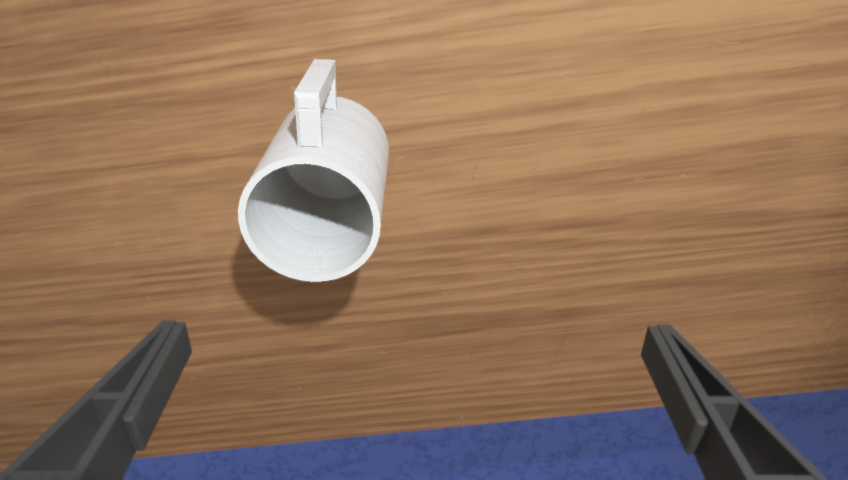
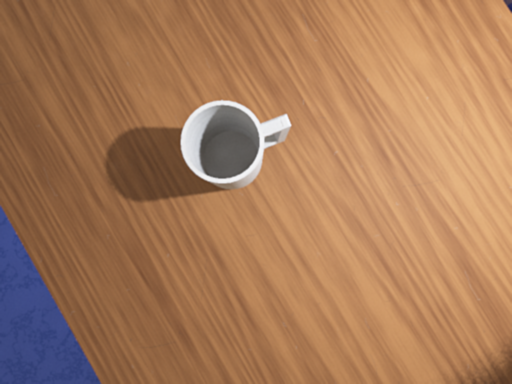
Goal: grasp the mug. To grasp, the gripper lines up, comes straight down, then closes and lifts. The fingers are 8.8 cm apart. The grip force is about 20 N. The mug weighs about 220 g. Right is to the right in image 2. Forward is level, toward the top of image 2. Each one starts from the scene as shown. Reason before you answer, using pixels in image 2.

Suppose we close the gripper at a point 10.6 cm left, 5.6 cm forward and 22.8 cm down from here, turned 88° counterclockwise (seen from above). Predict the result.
Open fingertips: (173, 133) and (253, 102)
Their height above the table: 5.6 cm
Way in: clear.
The fingers overlap it by 4.3 cm from their tips.
They meet a corner or a slope.
That's too steep for friction to hold.
Answer: It slips out as the fingers close.

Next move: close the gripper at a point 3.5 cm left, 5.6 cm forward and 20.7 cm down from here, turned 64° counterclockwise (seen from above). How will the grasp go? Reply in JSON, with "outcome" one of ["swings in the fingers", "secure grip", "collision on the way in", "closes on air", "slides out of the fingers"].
Open fingertips: (238, 109) and (330, 114)
Their height above the table: 7.7 cm
Way in: a finger hits the mug at (235, 105).
Answer: {"outcome": "collision on the way in"}

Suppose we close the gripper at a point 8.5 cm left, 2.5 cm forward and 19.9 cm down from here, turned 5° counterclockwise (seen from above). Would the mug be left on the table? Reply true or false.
Open fingertips: (209, 100) and (253, 184)
Their height above the table: 8.4 cm
Way in: clear.
The fingers overlap it by 1.4 cm from their tips.
Width at the pads: 7.1 cm
Once gripped, the pads press on it about 10° from head-on.
Weight: about 220 g
Center of mass: (233, 150), 0.7 cm horizontally from the middle of where it's gripped
The pads can hold that.
Answer: false
